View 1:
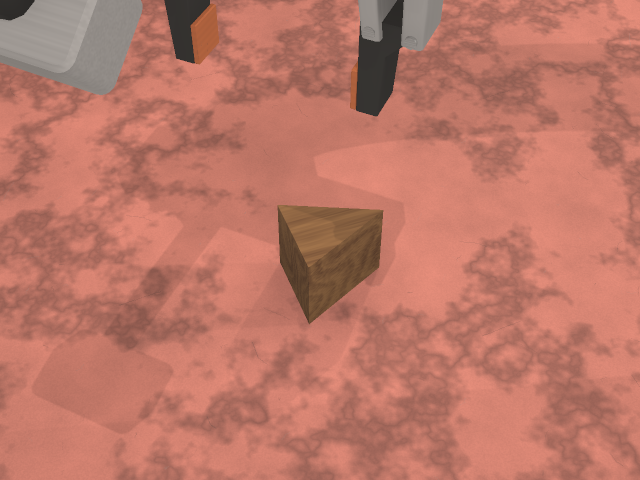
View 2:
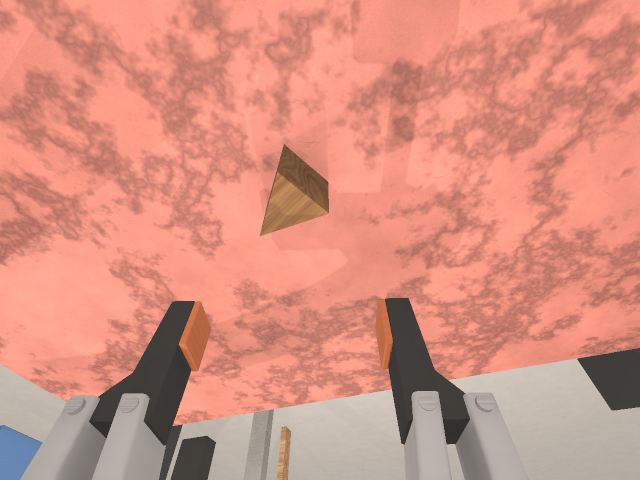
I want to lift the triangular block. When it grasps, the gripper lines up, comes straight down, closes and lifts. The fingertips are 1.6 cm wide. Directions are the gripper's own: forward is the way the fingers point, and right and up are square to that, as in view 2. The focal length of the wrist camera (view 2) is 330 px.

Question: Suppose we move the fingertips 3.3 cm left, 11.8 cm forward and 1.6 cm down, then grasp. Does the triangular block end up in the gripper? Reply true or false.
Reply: false

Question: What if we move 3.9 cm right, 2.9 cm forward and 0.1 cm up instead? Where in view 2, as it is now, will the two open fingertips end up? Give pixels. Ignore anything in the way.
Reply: [312, 260] and [457, 258]

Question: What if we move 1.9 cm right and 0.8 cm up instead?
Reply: [253, 300] and [430, 297]

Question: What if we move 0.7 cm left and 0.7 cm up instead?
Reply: [184, 302] and [359, 300]

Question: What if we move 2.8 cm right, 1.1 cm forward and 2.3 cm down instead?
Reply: [288, 327] and [433, 325]

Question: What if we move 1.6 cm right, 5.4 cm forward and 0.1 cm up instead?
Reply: [266, 227] and [394, 225]

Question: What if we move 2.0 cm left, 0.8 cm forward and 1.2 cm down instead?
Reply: [171, 318] and [323, 316]

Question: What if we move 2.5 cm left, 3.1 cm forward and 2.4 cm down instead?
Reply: [186, 296] and [314, 294]

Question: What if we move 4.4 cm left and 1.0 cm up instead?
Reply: [79, 298] and [255, 296]
